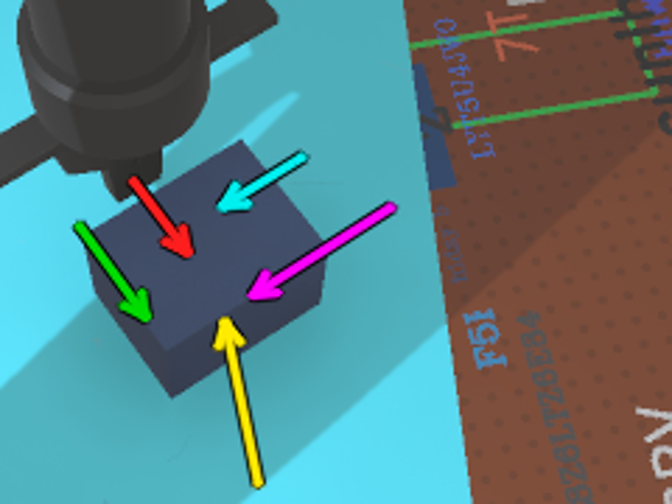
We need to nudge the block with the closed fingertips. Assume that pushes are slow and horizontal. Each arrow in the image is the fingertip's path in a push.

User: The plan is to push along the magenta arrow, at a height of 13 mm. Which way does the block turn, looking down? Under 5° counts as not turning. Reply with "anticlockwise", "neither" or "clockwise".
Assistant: clockwise
